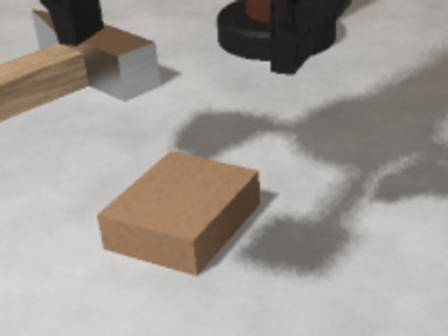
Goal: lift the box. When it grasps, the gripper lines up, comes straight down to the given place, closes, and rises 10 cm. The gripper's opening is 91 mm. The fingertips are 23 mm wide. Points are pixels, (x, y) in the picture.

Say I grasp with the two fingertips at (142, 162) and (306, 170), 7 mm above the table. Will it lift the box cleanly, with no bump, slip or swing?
No.
